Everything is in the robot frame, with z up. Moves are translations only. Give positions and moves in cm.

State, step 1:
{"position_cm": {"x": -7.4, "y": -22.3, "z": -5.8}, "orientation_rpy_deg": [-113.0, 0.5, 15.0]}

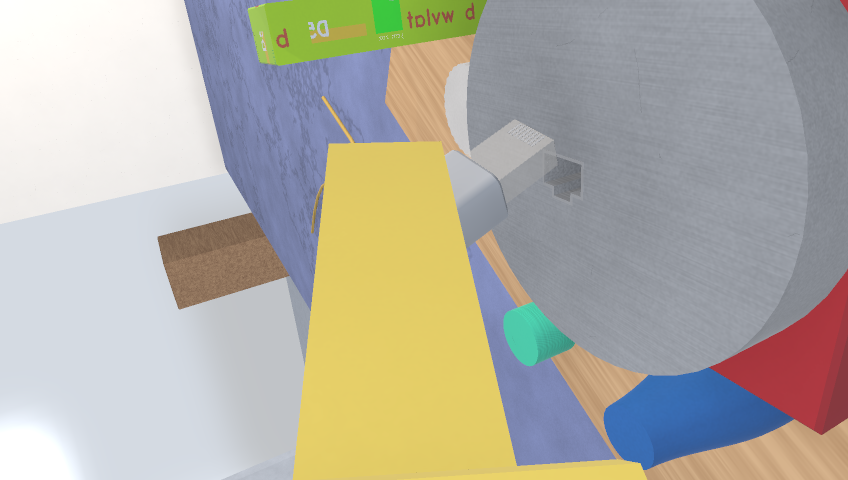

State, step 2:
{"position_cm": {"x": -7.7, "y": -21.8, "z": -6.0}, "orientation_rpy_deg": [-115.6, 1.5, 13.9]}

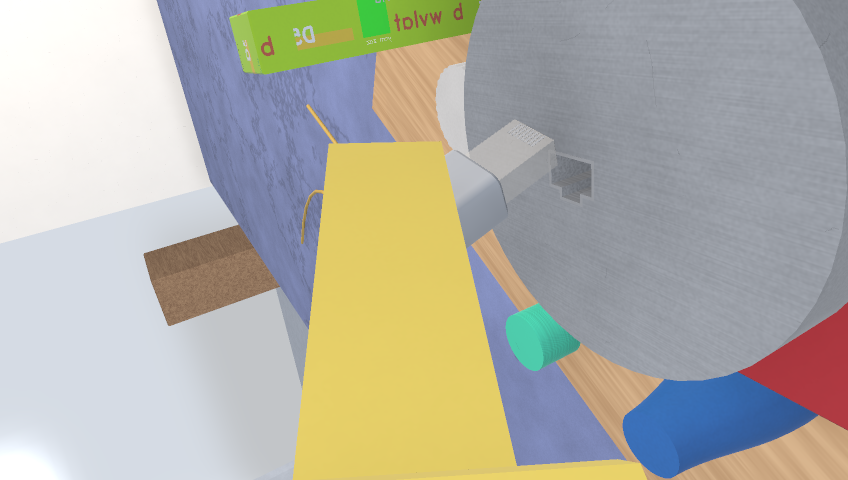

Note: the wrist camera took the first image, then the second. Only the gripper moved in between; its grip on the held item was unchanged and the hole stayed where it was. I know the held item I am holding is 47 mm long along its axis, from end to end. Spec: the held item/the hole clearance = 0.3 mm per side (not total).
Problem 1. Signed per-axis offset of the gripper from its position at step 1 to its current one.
{"x": -0.3, "y": 0.5, "z": -0.2}

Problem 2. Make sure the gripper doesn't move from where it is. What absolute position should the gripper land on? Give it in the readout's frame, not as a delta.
{"x": -7.7, "y": -21.8, "z": -6.0}
